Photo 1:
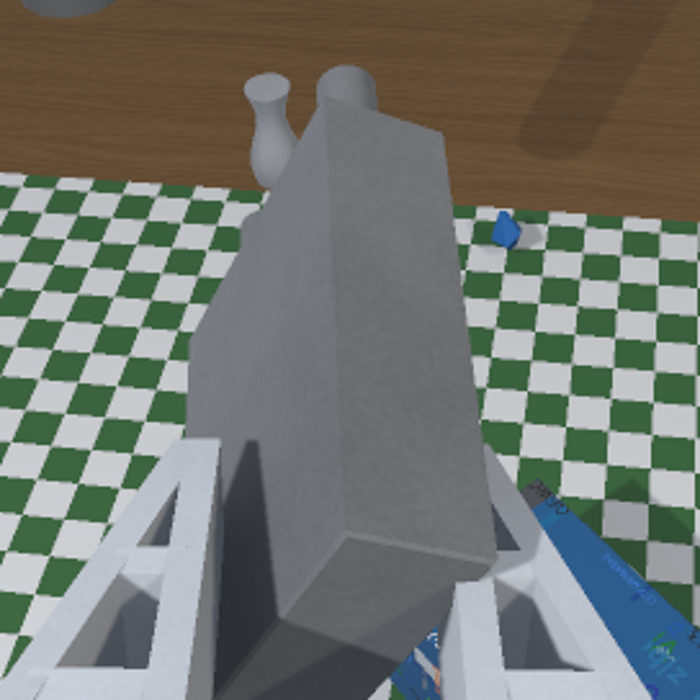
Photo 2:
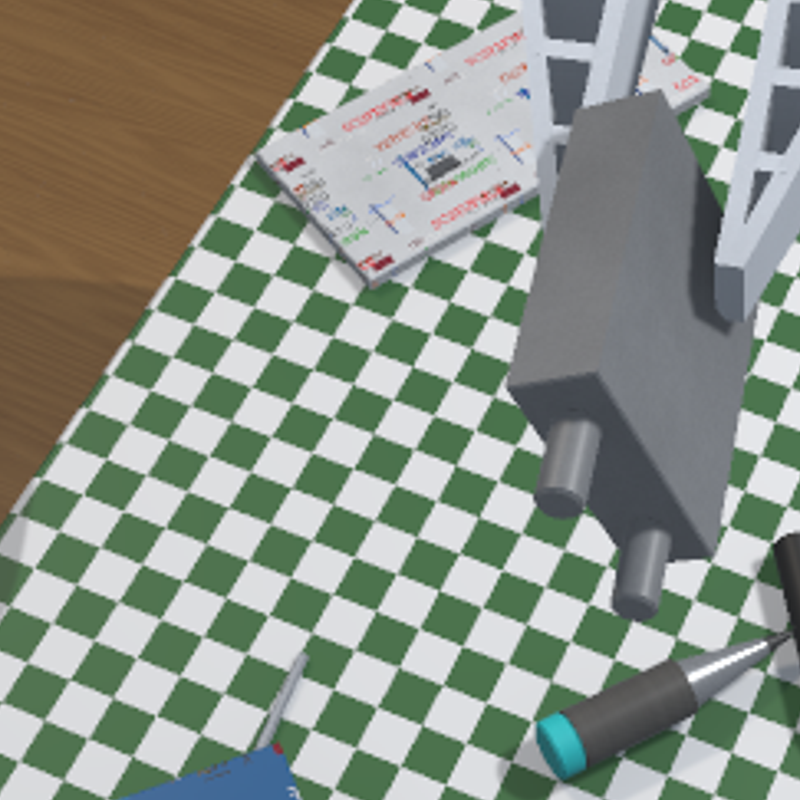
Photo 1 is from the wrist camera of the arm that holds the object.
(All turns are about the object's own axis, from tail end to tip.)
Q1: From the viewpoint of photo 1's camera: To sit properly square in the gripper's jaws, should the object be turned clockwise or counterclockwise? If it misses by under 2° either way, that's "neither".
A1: counterclockwise

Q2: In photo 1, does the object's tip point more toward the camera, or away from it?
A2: away

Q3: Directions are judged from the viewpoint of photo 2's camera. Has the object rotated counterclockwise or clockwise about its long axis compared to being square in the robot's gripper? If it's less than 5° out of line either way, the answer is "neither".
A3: counterclockwise

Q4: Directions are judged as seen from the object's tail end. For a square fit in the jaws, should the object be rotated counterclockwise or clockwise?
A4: counterclockwise
